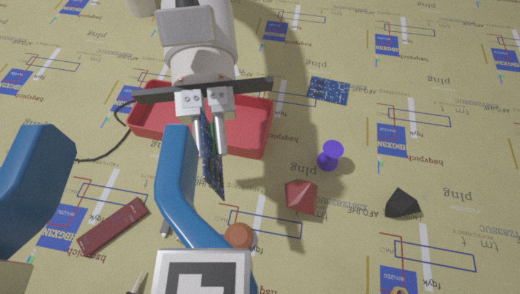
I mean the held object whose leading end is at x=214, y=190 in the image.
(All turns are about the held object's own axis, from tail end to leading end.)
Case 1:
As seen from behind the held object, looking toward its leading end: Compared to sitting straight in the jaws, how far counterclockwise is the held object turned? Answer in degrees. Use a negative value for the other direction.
-12
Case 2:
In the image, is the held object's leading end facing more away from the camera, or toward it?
toward
